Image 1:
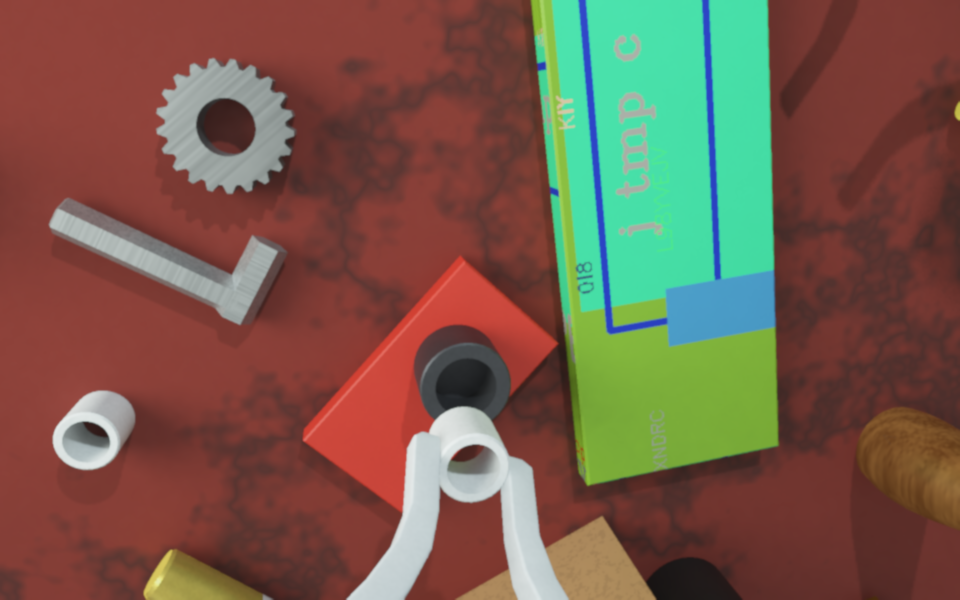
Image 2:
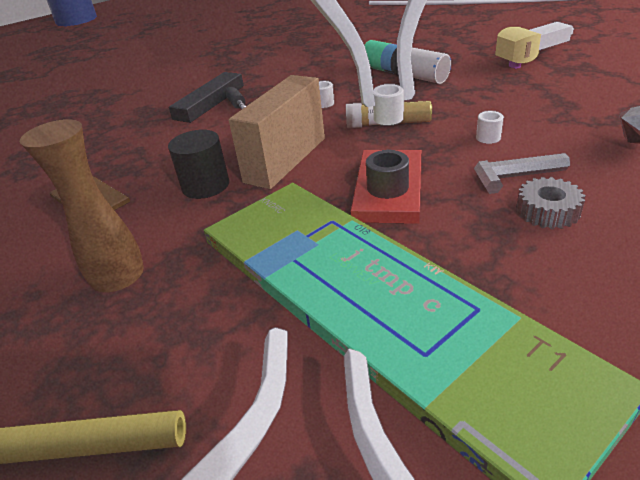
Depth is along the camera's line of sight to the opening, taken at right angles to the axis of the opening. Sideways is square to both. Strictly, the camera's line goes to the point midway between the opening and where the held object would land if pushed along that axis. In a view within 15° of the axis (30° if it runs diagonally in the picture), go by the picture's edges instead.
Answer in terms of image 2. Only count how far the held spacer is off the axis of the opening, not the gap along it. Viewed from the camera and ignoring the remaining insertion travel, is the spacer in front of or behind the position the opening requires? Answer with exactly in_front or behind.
behind
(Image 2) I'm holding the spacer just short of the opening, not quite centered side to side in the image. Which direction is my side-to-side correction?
Leftward.
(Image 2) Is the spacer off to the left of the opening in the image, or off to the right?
It's off to the right.
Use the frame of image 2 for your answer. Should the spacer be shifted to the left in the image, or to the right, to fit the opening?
It should be shifted to the left.
